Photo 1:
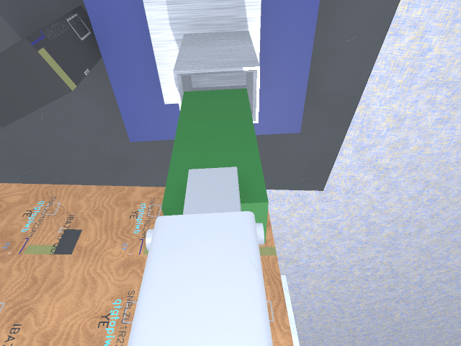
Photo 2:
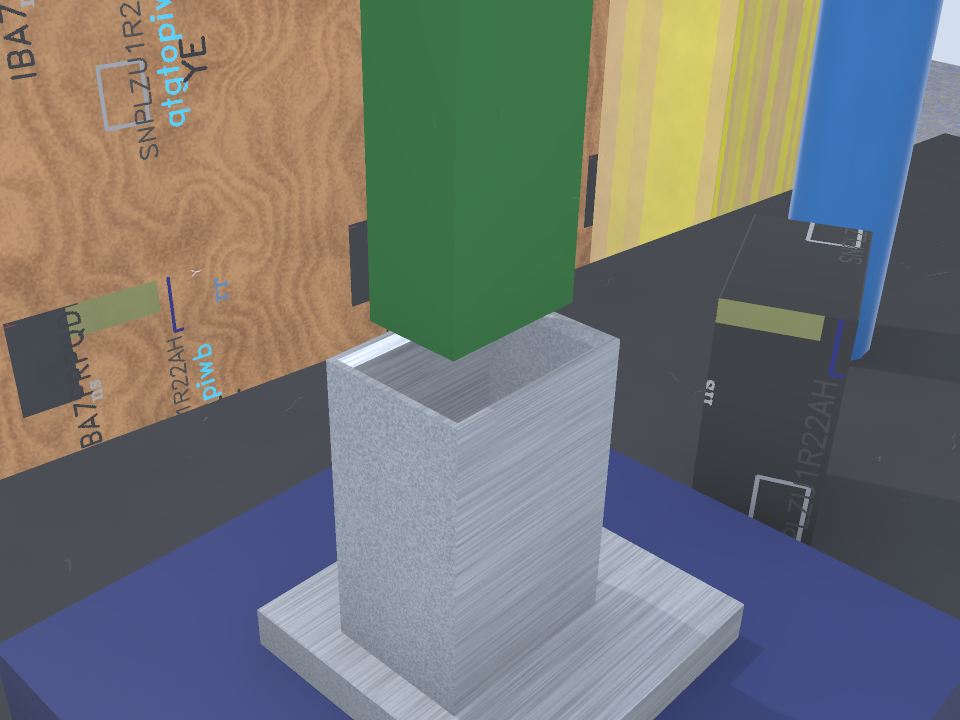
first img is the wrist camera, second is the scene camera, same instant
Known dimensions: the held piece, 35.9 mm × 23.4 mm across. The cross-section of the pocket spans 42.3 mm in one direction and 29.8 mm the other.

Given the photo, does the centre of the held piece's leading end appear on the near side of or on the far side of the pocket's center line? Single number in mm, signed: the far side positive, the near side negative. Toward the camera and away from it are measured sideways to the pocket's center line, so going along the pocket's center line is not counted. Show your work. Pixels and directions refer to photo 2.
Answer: Photo 2: leading end at (473, 311), pocket at (476, 349)
Photo 1: leading end at (216, 108), pocket at (218, 99)
Let g be the gap along the axis, d the offset away from photo 2's camera, and s the offset to the right in photo 2
s ≈ -0.8 mm
In photo 2 it looks 7.8 mm out along the axis: 0.88 g + 0.48 d = 7.8
In photo 1 it looks -1.3 mm across the axis (right is positive): -0.7 d - 0.71 s = -1.3
Solving: g = 7.4 mm, d = 2.7 mm
So: 2.7

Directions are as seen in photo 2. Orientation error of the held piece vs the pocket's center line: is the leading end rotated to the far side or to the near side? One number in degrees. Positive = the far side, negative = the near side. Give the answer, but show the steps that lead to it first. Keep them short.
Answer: Leading end at (473, 311)
50 mm back along its center line: (478, 68)
If it were straight, that would be at (478, 68)
The difference has a component of 0.0 px to the near side
At about 1.41 px/mm, that's 0.0 / 1.41 = 0.0 mm
Its back end leans asin(0.0 / 50) = 0° that way
So: 0
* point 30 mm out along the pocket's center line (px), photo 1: (219, 125)
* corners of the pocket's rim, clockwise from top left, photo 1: (180, 77), (253, 73), (252, 118), (187, 122)
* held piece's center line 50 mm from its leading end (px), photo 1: (217, 160)
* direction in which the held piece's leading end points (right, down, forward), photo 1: [-0.04, -0.66, 0.75]
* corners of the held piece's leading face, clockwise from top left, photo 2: (370, 321), (490, 268), (572, 302), (453, 361)
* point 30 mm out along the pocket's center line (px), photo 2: (479, 213)
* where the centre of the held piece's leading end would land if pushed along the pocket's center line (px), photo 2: (472, 343)
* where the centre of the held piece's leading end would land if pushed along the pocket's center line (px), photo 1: (216, 102)
